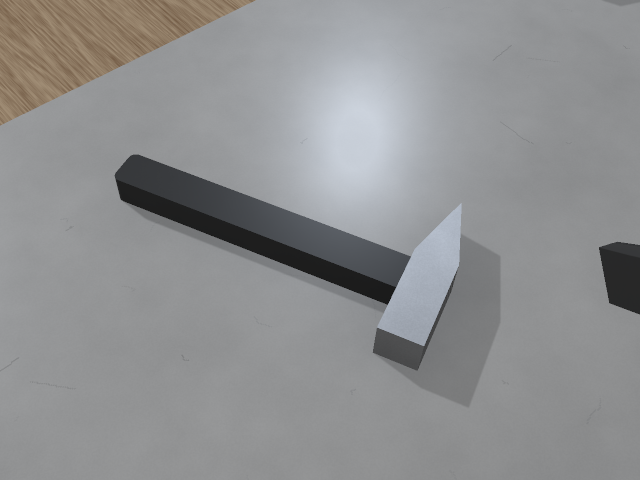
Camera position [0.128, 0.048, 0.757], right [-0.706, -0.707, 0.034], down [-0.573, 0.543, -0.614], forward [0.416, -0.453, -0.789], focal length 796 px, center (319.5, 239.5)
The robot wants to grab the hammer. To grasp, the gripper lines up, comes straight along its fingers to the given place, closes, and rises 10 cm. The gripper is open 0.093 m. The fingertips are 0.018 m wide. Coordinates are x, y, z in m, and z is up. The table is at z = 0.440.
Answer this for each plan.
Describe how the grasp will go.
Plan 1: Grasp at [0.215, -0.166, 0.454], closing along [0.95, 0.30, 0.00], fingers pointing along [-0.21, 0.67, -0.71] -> It's held firmly, and lifts cleanly.
